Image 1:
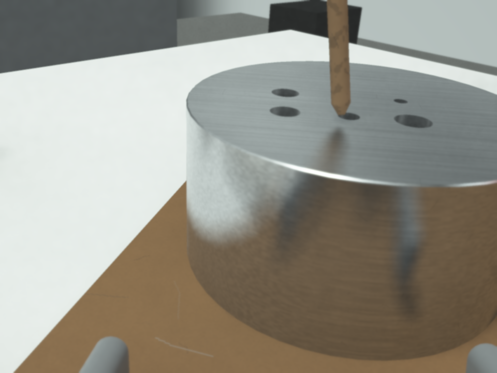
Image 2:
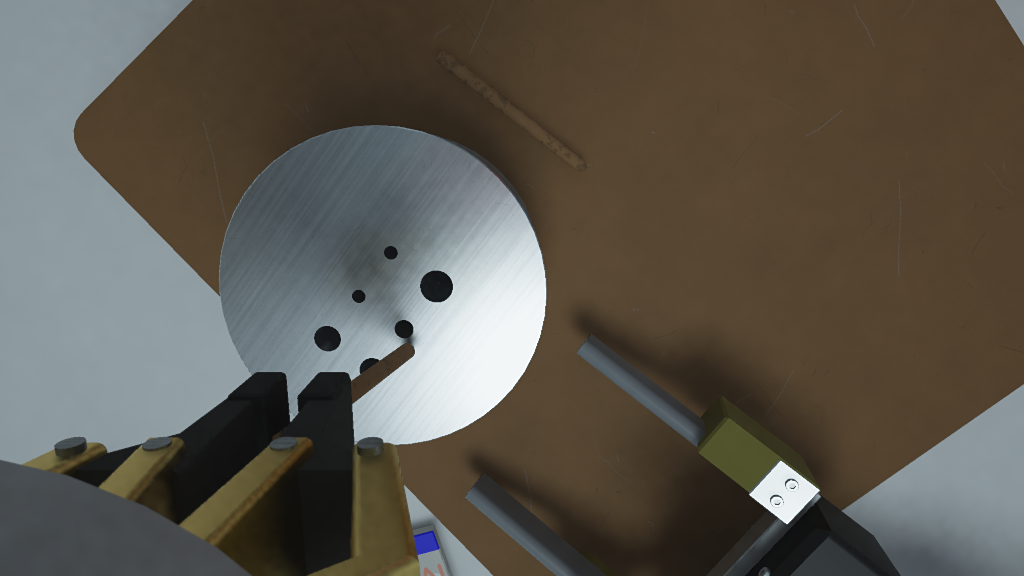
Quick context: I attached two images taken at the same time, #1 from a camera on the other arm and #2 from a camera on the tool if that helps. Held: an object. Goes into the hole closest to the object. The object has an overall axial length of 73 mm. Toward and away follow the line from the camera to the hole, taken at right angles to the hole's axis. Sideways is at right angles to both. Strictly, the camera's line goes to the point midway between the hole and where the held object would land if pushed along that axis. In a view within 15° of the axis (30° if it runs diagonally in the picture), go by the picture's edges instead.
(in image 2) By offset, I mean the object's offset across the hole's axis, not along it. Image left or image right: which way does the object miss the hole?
Image right
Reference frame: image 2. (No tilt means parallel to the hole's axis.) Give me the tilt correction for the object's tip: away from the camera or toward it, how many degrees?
Away from the camera, 7°
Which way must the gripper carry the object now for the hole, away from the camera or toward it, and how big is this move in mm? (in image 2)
Toward the camera, 3.8 mm.
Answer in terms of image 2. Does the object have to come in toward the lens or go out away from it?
in
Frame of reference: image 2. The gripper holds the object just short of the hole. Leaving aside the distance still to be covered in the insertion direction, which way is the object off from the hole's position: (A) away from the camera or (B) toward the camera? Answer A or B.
A
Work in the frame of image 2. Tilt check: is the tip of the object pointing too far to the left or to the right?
right
